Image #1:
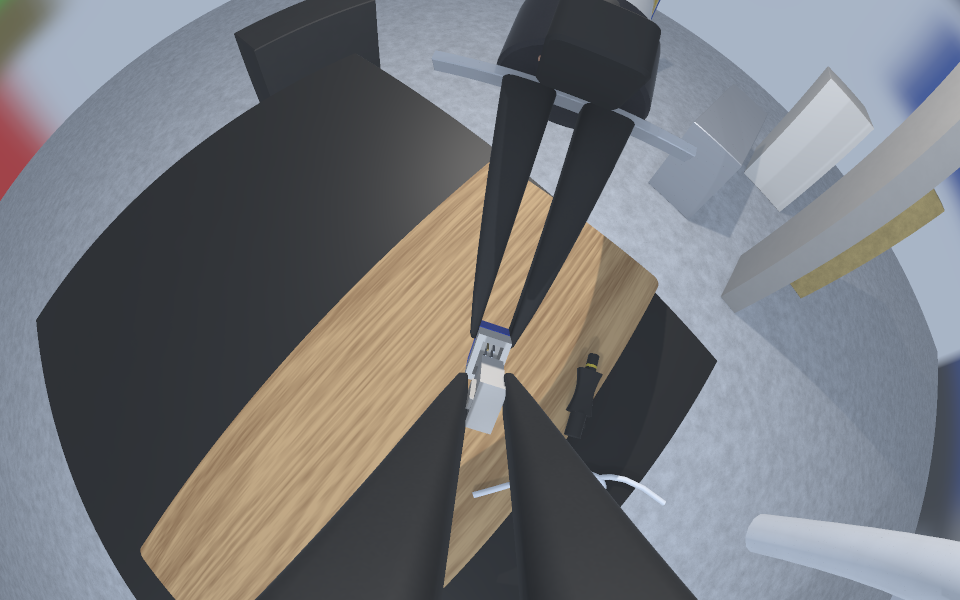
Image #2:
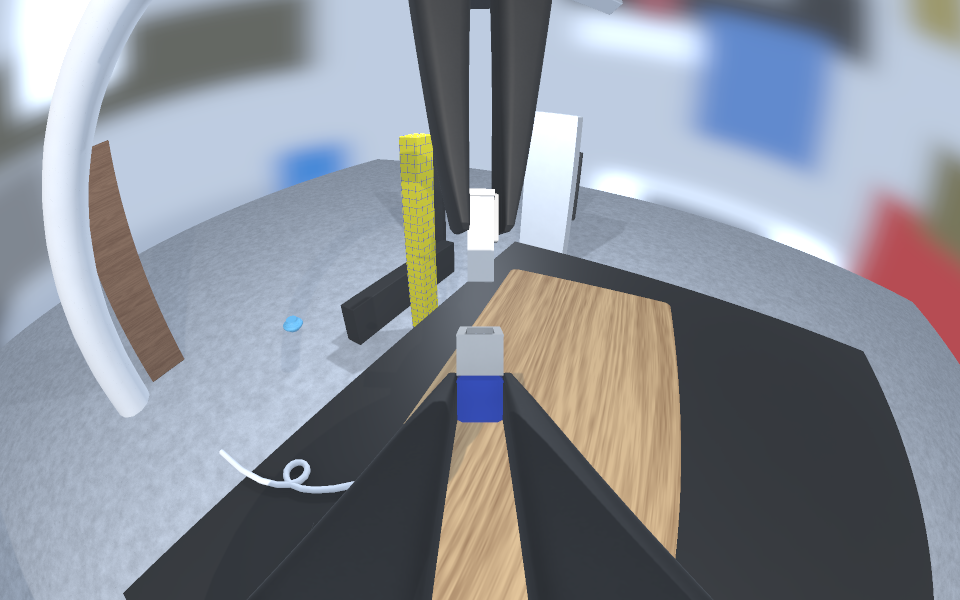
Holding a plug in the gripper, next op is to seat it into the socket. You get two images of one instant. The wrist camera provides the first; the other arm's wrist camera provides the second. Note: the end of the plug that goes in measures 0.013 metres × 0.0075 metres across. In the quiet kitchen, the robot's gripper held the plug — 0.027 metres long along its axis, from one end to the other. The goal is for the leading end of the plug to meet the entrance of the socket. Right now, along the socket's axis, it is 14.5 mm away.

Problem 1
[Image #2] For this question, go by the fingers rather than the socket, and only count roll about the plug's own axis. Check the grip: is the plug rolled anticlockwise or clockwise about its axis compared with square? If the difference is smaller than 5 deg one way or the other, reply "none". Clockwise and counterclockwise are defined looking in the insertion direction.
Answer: clockwise
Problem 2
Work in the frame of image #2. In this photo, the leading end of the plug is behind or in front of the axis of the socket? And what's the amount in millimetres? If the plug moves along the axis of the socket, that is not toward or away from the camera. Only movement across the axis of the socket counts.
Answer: 0 mm
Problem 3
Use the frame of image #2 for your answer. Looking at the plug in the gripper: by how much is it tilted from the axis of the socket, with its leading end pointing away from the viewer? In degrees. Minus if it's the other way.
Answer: 0.0
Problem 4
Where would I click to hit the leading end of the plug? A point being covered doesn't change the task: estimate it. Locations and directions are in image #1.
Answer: (486,374)
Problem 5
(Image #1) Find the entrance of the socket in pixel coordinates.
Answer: (487,361)
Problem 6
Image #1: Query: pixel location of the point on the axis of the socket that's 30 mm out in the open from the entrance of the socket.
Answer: (487,392)
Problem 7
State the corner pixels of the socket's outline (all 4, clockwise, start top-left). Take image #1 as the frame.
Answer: (483,341), (503,348), (492,380), (471,373)
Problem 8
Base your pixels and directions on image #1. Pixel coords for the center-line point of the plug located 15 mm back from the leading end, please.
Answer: (486,392)
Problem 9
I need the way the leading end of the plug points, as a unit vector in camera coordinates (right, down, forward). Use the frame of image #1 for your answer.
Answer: [0.03, -0.15, 0.99]
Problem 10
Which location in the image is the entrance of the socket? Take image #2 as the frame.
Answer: (480,330)
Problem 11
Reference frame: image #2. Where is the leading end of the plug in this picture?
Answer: (480,282)
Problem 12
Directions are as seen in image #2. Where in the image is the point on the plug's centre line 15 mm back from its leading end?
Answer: (480,232)
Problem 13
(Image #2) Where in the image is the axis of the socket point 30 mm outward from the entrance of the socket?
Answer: (480,230)
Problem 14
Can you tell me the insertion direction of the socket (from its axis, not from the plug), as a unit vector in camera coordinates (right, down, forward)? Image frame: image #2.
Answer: [0.00, 1.00, 0.05]
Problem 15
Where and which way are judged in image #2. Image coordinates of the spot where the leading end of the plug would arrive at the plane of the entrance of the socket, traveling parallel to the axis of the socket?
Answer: (480,330)
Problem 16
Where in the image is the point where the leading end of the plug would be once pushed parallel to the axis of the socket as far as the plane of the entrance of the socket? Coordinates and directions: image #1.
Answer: (487,361)
